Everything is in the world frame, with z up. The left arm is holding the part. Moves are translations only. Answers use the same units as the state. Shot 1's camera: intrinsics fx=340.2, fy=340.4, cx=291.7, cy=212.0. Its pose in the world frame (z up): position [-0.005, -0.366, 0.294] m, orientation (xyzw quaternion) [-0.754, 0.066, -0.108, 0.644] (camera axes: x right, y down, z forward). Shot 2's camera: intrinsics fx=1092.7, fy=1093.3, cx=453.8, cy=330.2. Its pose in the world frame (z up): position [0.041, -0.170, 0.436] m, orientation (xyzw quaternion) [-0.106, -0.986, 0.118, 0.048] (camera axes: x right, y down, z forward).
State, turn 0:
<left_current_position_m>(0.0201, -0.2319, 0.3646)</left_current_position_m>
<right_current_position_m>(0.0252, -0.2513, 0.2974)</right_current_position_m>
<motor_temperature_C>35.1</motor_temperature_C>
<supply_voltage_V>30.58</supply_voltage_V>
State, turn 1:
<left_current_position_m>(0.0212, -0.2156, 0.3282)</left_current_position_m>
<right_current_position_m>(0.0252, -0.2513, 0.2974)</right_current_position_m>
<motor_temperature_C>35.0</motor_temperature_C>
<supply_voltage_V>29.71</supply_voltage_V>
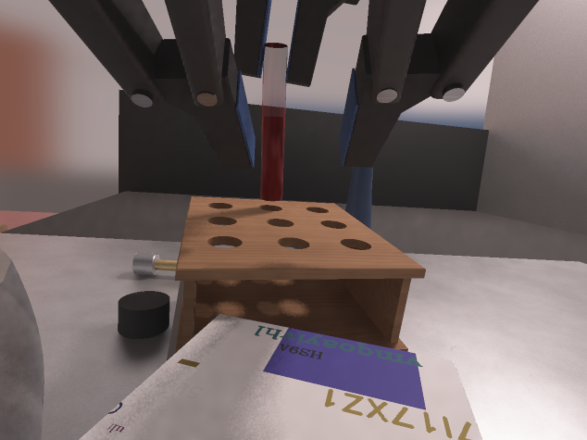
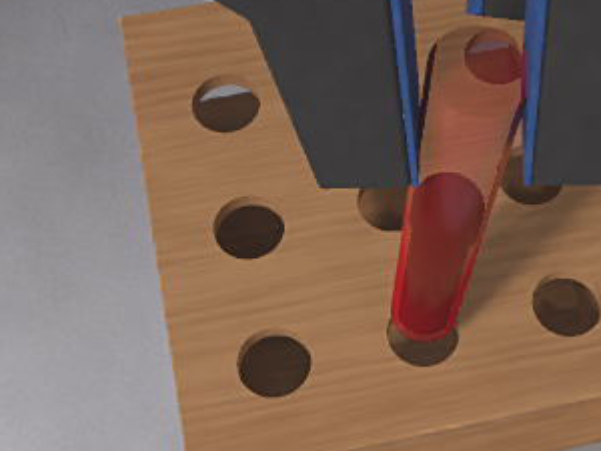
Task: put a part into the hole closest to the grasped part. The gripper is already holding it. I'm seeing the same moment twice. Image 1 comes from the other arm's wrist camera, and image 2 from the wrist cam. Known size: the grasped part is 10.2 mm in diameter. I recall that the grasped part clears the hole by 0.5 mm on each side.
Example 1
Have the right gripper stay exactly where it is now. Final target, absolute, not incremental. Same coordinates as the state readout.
(0.0252, -0.2513, 0.2974)
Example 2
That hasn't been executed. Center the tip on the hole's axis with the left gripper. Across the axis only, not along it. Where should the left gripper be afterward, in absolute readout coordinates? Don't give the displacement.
(0.0215, -0.2141, 0.3284)
